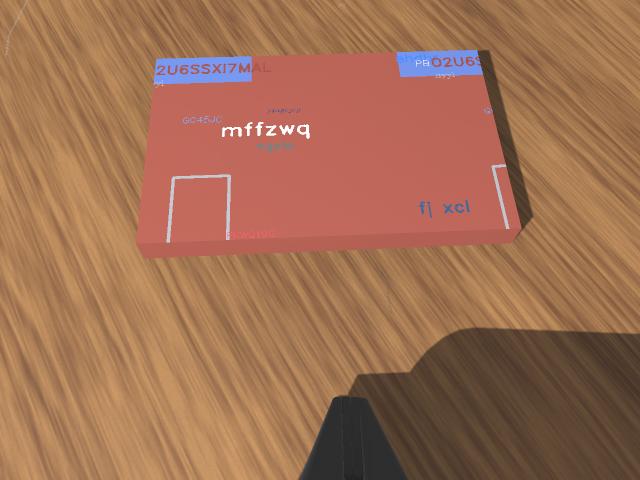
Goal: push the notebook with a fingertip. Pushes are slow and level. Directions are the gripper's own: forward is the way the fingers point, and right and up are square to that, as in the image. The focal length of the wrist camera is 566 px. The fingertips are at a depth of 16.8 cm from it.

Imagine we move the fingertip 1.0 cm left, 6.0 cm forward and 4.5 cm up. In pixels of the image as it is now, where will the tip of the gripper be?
(324, 189)

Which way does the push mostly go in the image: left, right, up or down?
up

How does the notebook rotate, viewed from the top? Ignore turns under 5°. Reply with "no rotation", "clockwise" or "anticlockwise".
no rotation

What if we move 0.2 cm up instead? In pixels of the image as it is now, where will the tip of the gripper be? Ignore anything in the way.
(350, 397)
